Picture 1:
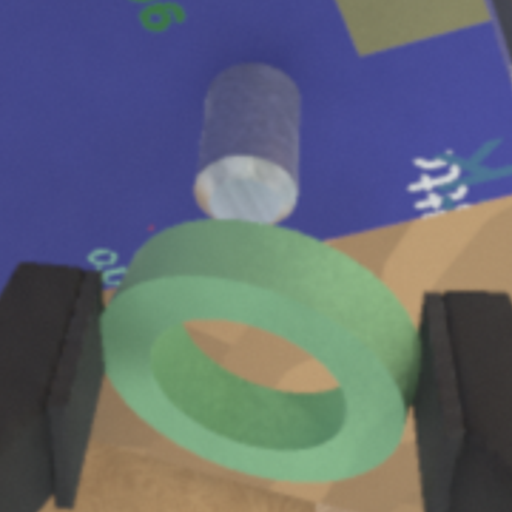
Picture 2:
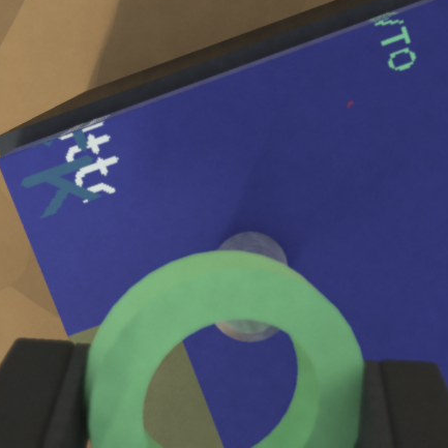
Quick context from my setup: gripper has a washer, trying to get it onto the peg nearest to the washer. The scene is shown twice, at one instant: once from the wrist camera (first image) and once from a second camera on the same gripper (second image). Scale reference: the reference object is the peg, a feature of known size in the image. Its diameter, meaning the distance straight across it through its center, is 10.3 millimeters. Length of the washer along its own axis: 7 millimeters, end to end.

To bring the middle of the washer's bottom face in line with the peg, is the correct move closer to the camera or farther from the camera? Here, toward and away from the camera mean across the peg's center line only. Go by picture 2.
Closer
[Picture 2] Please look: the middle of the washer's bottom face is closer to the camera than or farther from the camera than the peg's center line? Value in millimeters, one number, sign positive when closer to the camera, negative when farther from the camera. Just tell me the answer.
-2.3
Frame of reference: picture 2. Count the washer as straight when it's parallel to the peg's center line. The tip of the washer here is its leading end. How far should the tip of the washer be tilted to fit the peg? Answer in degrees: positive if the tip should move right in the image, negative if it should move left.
+15°
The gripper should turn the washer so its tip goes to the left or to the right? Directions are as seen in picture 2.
So the tip goes to the right.
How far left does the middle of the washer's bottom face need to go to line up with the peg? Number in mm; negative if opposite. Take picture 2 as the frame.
-3.3
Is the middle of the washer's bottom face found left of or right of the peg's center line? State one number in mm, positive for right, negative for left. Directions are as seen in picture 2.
-3.3
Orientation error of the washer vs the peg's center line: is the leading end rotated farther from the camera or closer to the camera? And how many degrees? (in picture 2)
0 degrees
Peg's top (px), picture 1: (244, 204)
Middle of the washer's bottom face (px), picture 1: (270, 329)
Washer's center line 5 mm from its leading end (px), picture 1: (253, 372)
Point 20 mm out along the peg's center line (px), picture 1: (231, 364)
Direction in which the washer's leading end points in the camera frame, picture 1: [0.28, -0.55, 0.79]
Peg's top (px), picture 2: (250, 305)
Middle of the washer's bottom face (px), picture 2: (217, 379)
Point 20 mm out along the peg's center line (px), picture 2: (250, 367)
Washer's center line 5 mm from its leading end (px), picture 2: (228, 399)
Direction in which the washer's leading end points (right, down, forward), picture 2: [-0.28, -0.14, 0.95]
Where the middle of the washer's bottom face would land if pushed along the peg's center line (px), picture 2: (222, 322)
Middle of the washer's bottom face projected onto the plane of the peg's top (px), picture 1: (278, 189)
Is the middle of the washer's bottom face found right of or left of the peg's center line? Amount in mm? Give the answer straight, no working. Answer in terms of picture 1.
Right, 3.2 mm
